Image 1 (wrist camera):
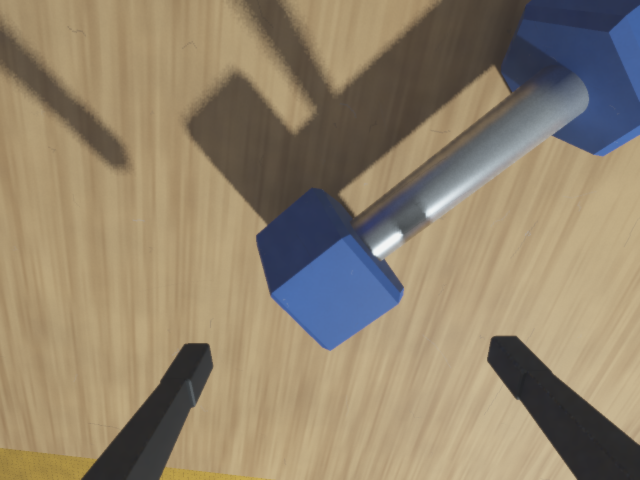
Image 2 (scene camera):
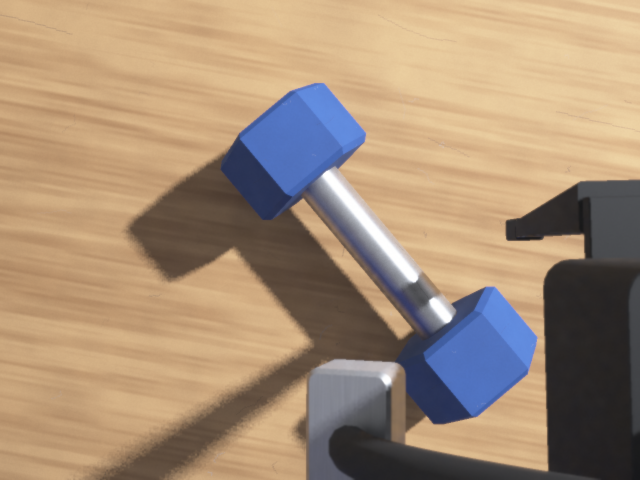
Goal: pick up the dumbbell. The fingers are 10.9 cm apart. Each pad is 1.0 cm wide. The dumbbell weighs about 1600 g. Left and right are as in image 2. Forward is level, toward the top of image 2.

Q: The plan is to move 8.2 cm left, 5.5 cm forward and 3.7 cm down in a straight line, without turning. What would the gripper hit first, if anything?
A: The dumbbell
